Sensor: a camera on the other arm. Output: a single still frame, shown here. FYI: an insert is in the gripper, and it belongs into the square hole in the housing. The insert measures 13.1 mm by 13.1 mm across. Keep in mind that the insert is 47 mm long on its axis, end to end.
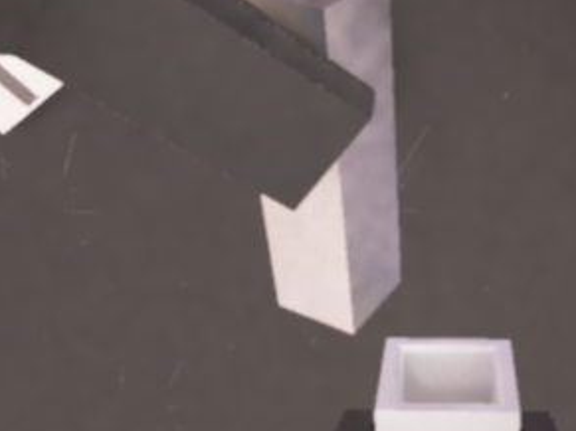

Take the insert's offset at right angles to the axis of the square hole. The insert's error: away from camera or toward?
Away from the camera.

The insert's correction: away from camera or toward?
Toward the camera.

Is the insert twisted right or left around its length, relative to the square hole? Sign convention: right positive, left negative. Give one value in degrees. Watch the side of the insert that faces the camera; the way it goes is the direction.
-27

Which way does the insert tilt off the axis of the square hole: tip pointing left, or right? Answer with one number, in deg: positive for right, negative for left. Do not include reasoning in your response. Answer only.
1

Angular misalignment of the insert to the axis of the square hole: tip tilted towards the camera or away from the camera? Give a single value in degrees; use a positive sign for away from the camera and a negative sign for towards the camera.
15

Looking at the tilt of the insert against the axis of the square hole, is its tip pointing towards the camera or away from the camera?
Away

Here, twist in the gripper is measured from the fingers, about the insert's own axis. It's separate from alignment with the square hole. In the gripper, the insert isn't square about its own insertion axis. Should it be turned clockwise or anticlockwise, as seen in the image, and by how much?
anticlockwise, 27°

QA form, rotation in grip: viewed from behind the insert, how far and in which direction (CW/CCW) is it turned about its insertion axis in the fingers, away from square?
27° CW

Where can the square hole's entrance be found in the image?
(447, 372)

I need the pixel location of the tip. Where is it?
(341, 292)

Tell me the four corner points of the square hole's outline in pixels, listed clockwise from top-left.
(402, 346), (494, 348), (499, 401), (395, 399)

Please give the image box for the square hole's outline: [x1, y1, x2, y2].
[395, 346, 499, 401]

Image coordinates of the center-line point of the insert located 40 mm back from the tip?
(315, 39)

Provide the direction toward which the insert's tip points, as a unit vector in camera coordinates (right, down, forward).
[0.00, 0.80, 0.59]

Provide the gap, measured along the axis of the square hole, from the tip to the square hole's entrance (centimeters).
1.19 cm

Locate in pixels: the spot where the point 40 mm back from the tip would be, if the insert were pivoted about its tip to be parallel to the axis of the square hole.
(328, 18)

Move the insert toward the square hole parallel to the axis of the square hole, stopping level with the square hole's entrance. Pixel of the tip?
(344, 361)

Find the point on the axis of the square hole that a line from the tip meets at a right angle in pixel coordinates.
(448, 302)
